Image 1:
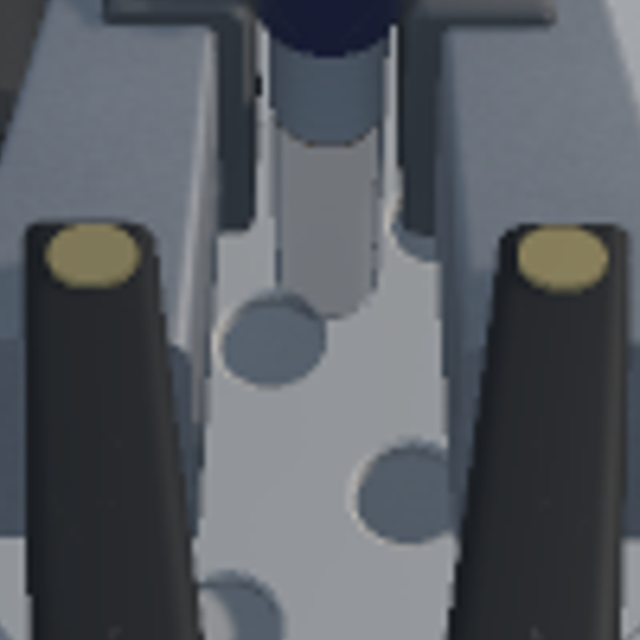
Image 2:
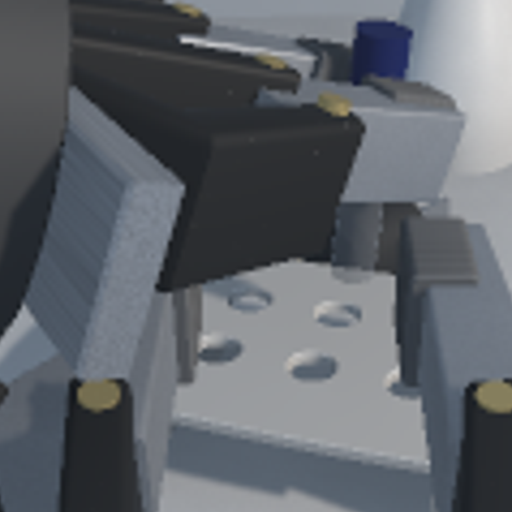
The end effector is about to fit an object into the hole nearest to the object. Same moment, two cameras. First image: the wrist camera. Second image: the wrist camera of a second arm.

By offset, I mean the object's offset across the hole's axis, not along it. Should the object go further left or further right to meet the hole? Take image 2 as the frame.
left
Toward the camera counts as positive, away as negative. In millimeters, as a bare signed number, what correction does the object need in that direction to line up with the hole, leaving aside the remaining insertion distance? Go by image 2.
-5.4
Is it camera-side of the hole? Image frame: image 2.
Yes.
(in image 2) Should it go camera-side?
No.
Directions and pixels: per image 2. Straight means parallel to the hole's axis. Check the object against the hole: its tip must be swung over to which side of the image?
Right
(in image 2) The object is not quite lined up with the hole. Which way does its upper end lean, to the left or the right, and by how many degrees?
To the right, 5°
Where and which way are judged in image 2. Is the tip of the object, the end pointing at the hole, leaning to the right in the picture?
No
